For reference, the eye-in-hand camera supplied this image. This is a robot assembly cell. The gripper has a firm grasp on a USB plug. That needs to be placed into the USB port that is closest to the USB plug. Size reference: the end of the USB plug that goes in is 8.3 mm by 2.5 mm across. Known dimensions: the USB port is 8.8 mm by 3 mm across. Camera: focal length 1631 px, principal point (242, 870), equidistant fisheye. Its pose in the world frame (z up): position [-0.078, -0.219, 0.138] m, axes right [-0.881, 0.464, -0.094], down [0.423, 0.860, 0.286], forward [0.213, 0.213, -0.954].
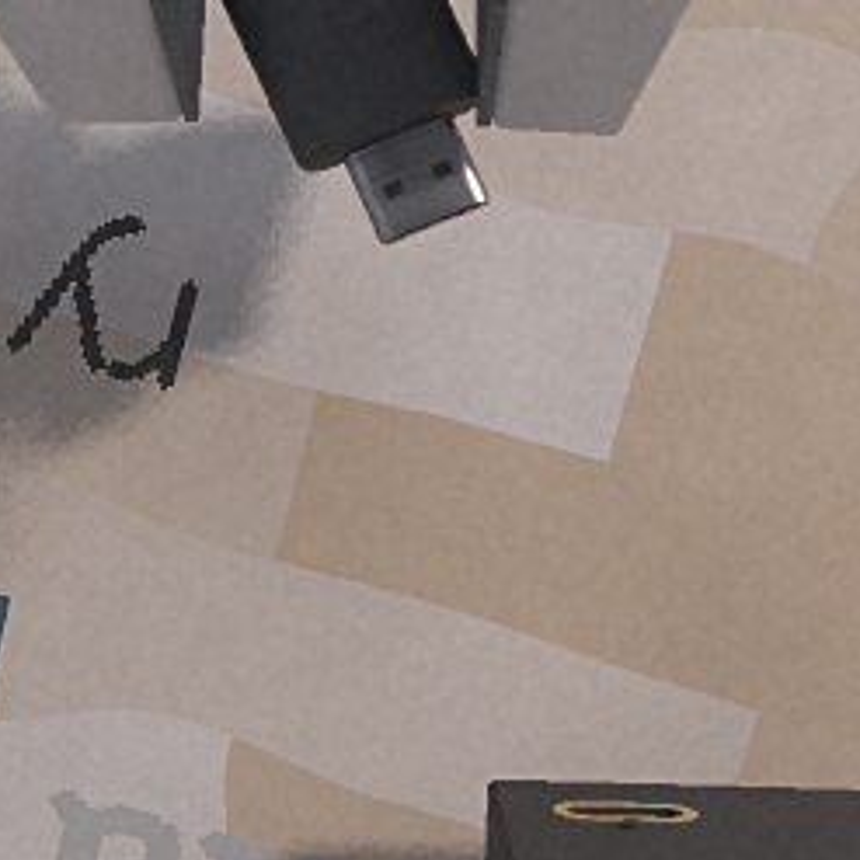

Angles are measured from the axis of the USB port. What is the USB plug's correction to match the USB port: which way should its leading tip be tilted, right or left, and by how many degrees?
Left, 23.3 degrees

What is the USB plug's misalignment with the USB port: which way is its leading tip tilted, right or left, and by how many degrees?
Right, 23.3 degrees

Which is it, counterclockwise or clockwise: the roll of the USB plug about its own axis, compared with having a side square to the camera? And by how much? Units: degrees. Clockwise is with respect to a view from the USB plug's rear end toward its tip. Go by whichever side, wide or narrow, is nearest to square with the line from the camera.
Counterclockwise, 3.5°

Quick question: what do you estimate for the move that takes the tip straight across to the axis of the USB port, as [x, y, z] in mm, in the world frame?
[-12.9, 6.7, -0.6]

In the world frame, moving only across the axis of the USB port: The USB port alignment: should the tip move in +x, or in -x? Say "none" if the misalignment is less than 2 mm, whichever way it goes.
-x

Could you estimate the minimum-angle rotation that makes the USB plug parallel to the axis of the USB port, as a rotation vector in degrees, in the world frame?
[1, 0, -23]

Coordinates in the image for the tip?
(436, 224)

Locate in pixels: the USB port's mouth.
(625, 812)

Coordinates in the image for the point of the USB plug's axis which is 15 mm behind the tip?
(349, 33)

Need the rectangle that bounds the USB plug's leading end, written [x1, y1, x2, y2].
[382, 202, 491, 247]

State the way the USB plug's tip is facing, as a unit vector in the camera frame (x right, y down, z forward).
[0.40, 0.88, 0.24]

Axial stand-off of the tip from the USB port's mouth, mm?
41.8 mm

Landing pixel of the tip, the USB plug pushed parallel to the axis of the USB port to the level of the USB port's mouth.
(429, 809)
